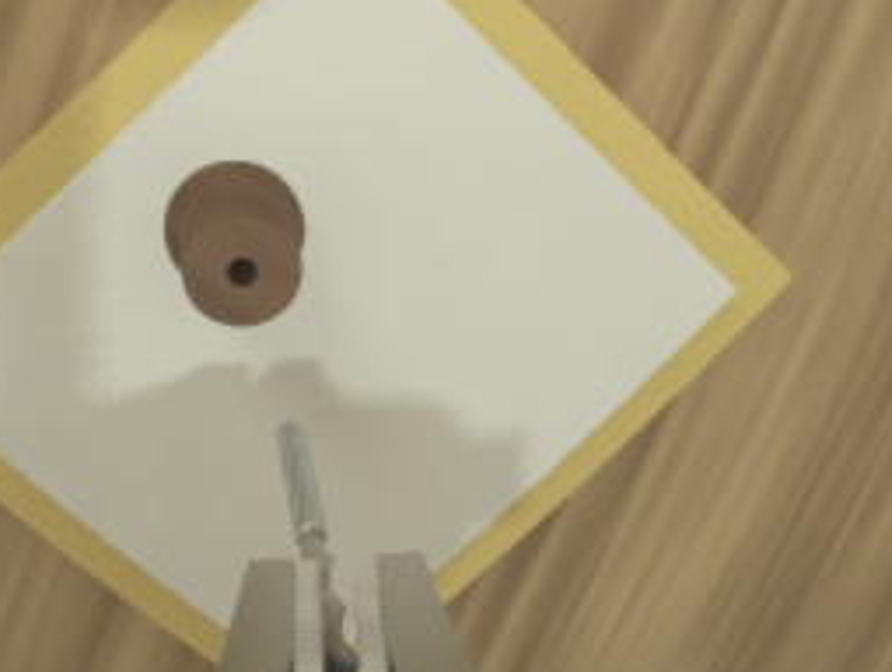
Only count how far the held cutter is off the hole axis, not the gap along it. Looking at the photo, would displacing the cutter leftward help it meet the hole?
Yes

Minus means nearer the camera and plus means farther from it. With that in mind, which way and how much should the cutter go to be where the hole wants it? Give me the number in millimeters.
-22.3 mm
